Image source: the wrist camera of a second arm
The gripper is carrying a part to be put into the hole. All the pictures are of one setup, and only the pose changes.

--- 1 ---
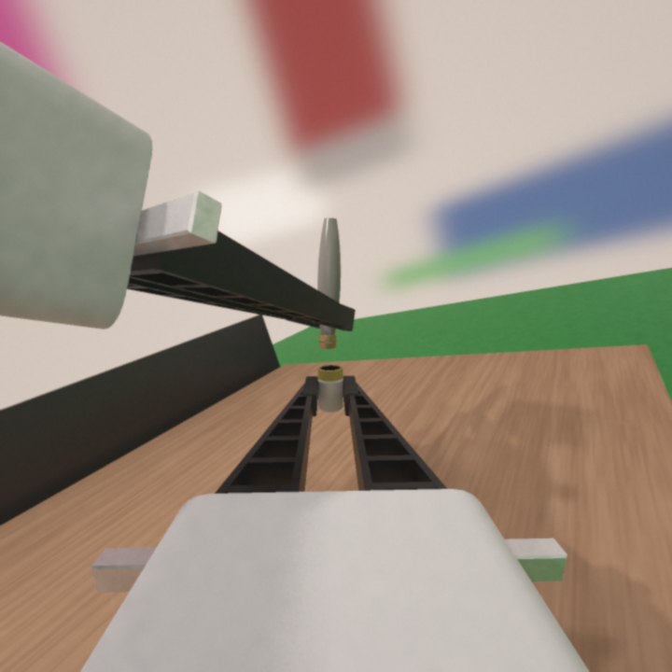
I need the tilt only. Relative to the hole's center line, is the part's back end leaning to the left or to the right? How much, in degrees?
right, 2°
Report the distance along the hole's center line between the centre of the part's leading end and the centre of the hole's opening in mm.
13.8 mm

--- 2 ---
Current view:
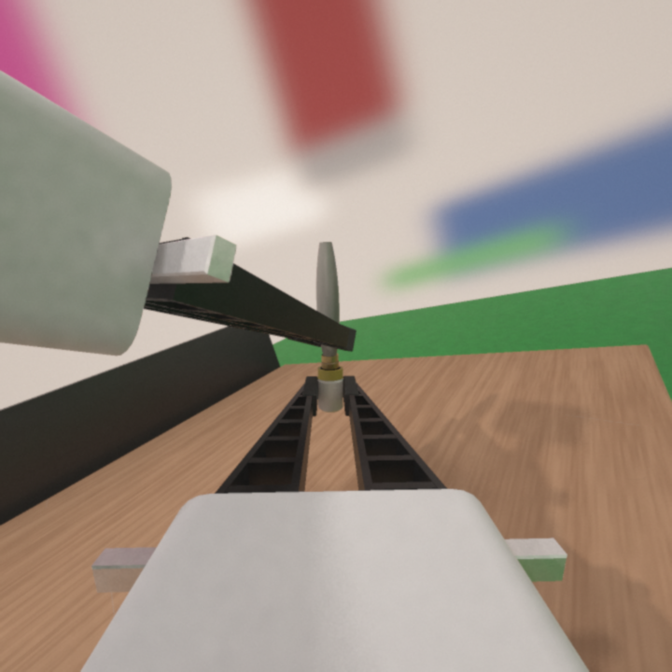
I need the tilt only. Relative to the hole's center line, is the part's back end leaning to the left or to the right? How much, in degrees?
left, 1°
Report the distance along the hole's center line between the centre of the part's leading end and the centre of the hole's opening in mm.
0.3 mm

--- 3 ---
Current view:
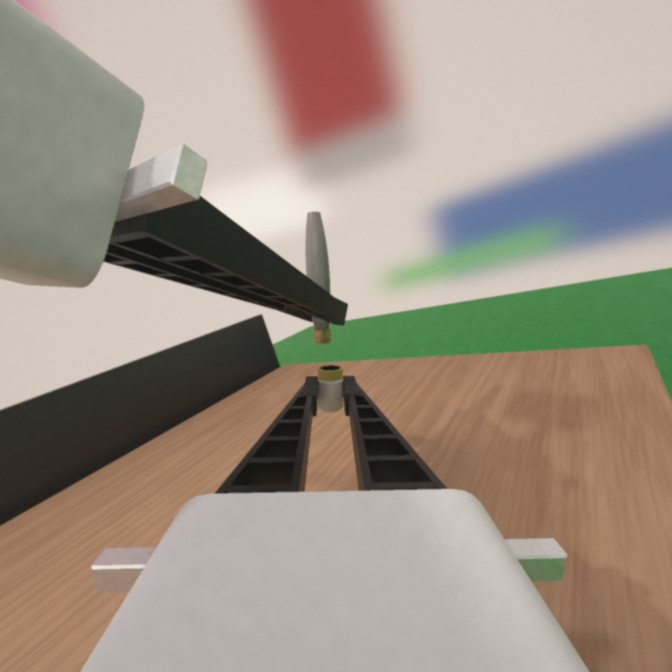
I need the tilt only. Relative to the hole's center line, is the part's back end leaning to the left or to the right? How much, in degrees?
left, 3°
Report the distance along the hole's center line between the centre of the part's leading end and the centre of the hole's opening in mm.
16.9 mm

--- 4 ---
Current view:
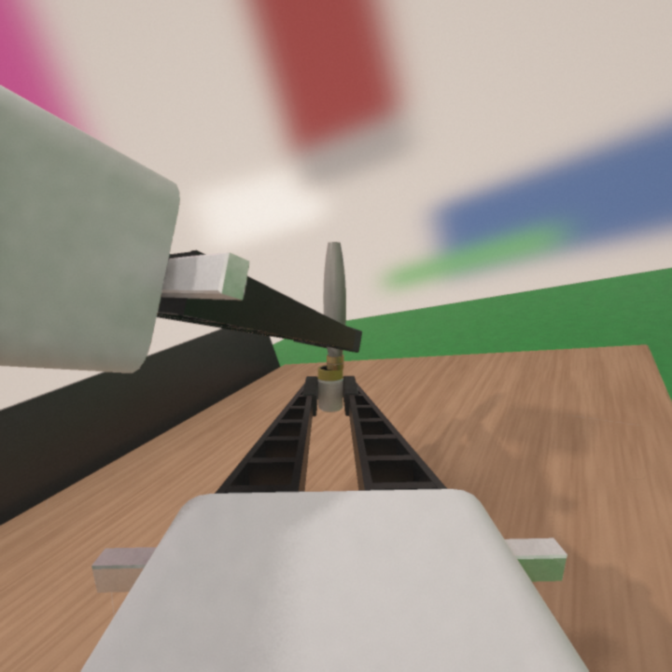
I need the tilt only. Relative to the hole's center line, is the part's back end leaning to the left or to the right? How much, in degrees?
0°
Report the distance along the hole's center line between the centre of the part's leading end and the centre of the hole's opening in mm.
0.2 mm

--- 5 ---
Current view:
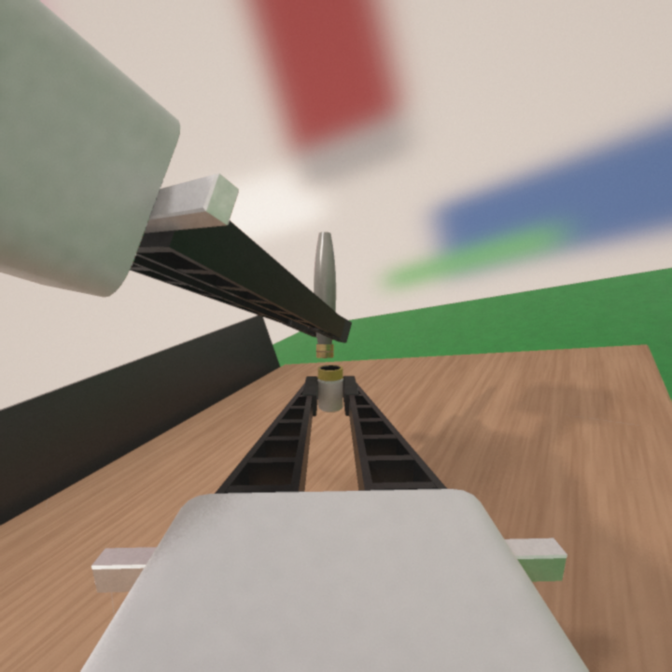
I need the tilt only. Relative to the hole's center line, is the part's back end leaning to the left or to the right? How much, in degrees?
right, 1°
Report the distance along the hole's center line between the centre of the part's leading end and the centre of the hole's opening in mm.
7.7 mm

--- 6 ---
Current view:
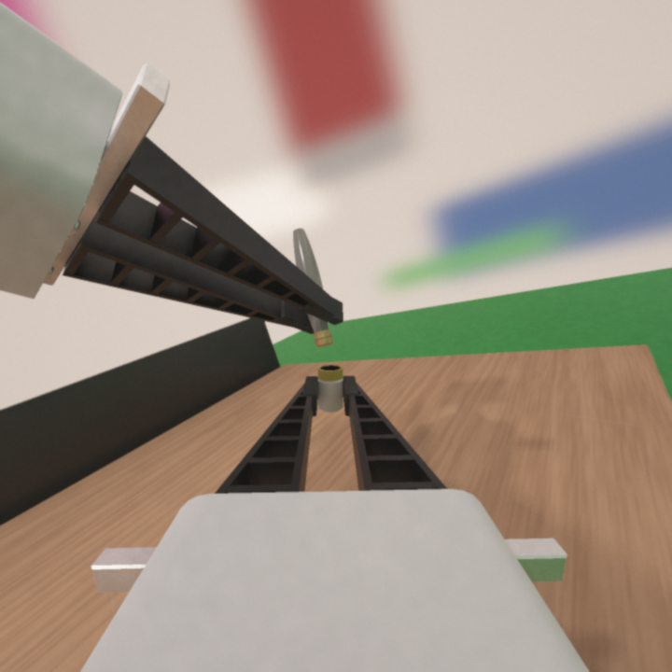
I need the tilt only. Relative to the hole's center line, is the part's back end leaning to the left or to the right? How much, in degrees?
left, 12°
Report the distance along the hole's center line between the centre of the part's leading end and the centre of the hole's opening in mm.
15.6 mm

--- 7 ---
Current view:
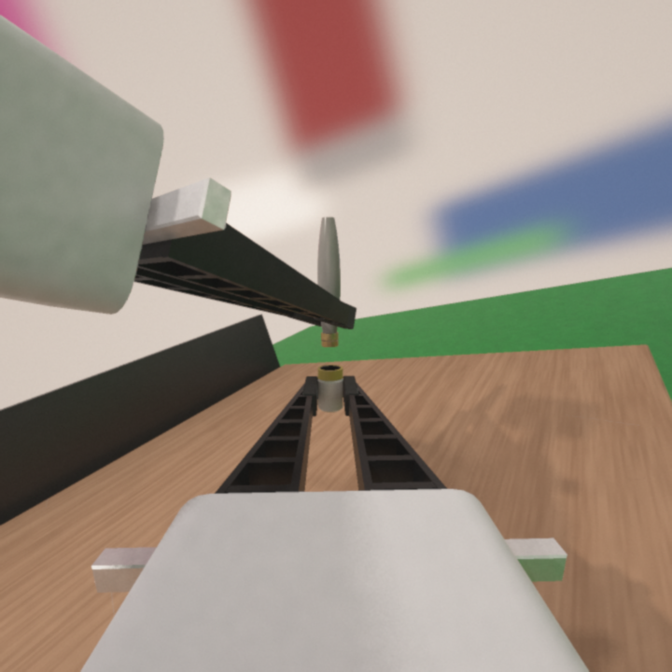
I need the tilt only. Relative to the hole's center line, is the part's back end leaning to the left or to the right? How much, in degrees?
0°
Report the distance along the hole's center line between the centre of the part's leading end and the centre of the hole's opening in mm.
14.4 mm

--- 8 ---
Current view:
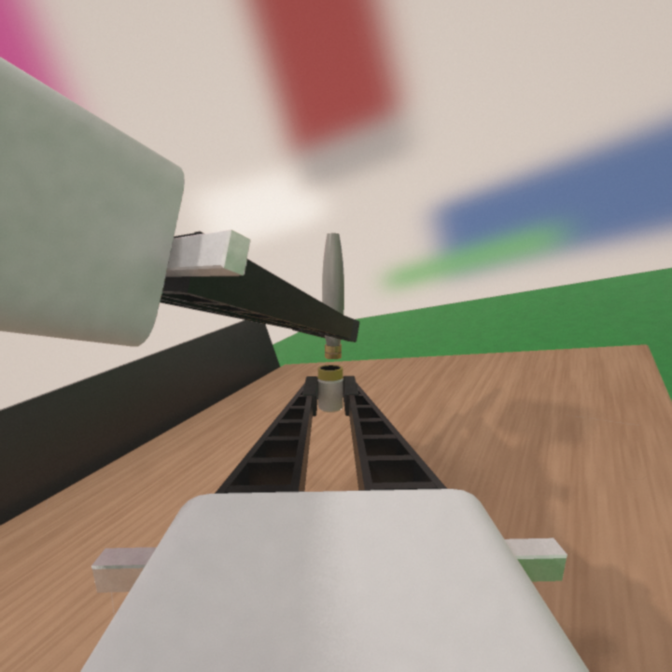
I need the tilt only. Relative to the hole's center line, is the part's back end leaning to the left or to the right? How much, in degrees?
right, 1°
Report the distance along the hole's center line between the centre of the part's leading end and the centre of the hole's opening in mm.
5.9 mm
